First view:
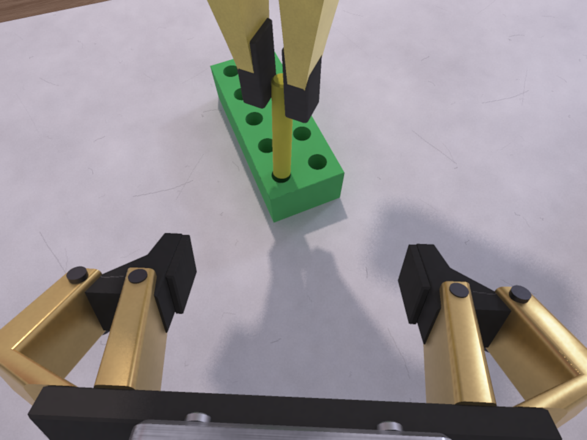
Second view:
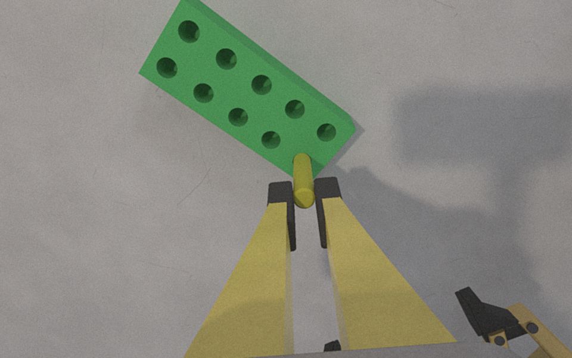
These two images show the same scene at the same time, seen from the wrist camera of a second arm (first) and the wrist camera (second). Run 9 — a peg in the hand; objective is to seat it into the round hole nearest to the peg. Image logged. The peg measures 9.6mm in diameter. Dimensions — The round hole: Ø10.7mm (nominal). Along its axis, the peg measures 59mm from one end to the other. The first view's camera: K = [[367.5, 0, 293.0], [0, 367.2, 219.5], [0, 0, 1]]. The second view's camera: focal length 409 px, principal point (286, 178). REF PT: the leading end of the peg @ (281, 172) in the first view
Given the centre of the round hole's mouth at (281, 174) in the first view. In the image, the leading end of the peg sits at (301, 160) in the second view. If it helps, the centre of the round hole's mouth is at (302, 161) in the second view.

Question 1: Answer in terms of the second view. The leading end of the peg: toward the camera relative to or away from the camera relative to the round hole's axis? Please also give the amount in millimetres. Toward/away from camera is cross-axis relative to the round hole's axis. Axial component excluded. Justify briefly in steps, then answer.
The second view: tip at (301, 160), round hole at (302, 161)
The first view: tip at (281, 172), round hole at (281, 174)
Let g be the gap along the axis, d the offset away from the second view's camera, and s the offset to the right in the second view
s ≈ 0.0 mm
In the second view it looks -0.5 mm out along the axis: 0.42 g + 0.91 d = -0.5
In the first view it looks 1.0 mm out along the axis: 0.55 g - 0.72 d - 0.41 s = 1.0
Solving: g = 0.7 mm, d = -0.9 mm
Answer: toward, 0.9 mm
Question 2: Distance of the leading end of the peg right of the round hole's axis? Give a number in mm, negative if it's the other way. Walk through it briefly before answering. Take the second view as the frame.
Tip at (301, 160), round hole at (302, 161)
Gap along the axis ≈ 0.7 mm
Pushed straight in, it lands at (301, 160)
Its miss has a component of 0.0 px left
Scale that way ≈ 1.77 px/mm
Offset = 0.0 / 1.77 = 0.0 mm
Answer: 0.0
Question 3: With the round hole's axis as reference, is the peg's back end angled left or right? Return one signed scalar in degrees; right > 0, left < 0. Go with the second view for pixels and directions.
0
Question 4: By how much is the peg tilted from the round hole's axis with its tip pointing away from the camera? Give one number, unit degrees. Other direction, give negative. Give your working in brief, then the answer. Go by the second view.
Tip at (301, 160)
50 mm back along its center line: (303, 192)
If it were straight, that would be at (306, 206)
The difference has a component of 13.6 px toward the camera
At about 1.92 px/mm, that's 13.6 / 1.92 = 7.1 mm
Its back end leans asin(7.1 / 50) = 8° that way, so its tip points away from the camera
Answer: 8
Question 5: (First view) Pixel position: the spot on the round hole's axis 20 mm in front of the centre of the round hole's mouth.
(279, 152)
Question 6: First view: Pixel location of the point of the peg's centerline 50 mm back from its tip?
(282, 96)
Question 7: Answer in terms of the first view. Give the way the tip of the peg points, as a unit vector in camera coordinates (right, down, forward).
[-0.03, 0.56, 0.83]
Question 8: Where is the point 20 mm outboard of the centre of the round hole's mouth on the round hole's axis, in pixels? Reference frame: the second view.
(303, 177)
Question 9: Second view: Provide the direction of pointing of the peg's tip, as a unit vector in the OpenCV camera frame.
[0.02, -0.32, 0.95]
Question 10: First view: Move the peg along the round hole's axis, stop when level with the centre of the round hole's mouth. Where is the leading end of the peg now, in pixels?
(281, 173)
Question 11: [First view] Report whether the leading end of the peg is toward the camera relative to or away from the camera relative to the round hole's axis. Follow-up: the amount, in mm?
away, 0.8 mm
